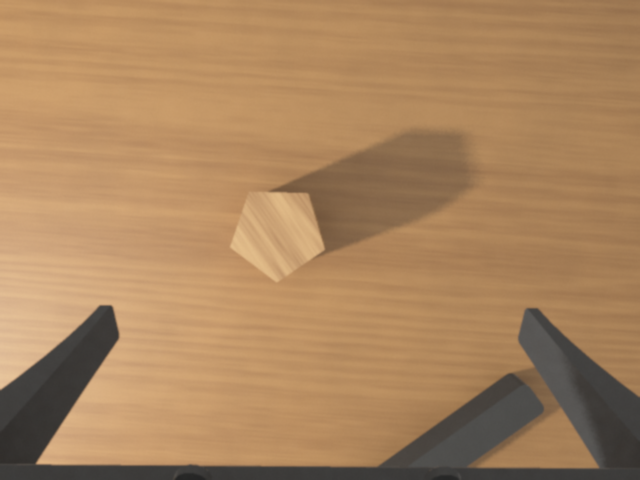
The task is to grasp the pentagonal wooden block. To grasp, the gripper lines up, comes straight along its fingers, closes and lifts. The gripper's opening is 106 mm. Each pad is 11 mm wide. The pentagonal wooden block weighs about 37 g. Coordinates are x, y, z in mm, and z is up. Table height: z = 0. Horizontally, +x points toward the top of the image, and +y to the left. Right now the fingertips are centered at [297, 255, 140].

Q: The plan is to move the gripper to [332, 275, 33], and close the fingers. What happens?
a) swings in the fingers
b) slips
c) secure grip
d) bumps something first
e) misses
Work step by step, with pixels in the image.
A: Open fingertips: [176, 195] and [383, 197]
Their height above the table: 33 mm
Way in: clear.
The fingers overlap it by 13 mm from their tips.
Width at the pads: 35 mm
Once gripped, the pads press on it about 20° from head-on.
Weight: about 37 g
Center of mass: [281, 230]
The pads can hold that.
Answer: c
